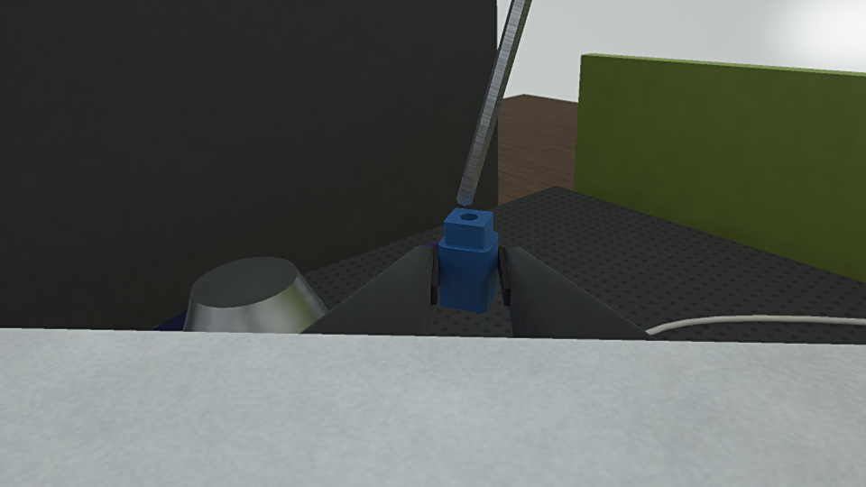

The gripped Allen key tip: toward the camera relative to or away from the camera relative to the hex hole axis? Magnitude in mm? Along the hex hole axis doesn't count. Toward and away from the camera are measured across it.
away, 4.6 mm

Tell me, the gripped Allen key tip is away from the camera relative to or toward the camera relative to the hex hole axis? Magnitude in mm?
away, 4.6 mm

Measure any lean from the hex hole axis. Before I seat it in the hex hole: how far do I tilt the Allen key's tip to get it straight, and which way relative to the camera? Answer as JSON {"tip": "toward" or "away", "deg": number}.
{"tip": "toward", "deg": 9}

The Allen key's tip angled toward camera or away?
away

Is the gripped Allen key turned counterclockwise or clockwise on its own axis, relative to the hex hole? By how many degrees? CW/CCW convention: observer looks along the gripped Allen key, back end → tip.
Hard to tell from this view: somewhere between 13° clockwise and 16° counterclockwise. A closer look or another angle would help.

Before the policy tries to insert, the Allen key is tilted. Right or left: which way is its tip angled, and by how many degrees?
Left, 14 degrees

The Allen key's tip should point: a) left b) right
b

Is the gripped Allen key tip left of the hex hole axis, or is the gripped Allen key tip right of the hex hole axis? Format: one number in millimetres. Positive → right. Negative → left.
-1.4

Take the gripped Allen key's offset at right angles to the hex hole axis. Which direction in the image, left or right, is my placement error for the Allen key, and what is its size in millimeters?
Left, 1.4 mm
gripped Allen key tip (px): [463, 202]
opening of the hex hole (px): [469, 216]
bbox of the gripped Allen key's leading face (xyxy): [456, 198, 470, 206]
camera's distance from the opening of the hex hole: 13.7 cm
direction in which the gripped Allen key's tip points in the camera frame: [-0.21, 0.79, 0.58]
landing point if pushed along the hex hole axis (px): [463, 209]
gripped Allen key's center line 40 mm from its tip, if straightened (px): [464, 37]
